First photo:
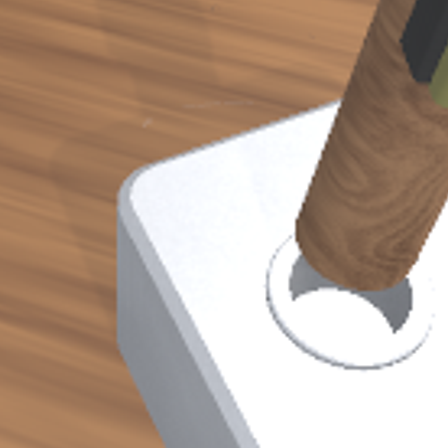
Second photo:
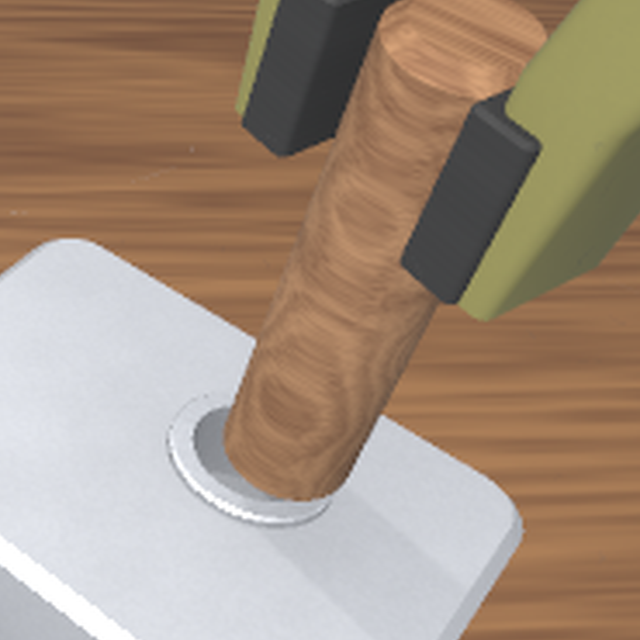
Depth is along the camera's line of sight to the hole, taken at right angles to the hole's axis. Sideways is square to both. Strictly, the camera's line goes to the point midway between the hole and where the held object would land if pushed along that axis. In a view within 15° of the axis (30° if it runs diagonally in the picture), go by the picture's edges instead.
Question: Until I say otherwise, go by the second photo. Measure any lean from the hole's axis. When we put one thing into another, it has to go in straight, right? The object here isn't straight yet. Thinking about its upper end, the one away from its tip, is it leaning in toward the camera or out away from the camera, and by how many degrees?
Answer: In toward the camera, 7 degrees.

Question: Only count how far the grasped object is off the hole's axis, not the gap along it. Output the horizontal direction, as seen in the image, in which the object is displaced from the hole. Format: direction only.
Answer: right

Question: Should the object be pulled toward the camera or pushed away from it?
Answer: pushed

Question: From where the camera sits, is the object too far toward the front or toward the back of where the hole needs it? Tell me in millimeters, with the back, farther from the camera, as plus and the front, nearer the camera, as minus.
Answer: -2.3 mm
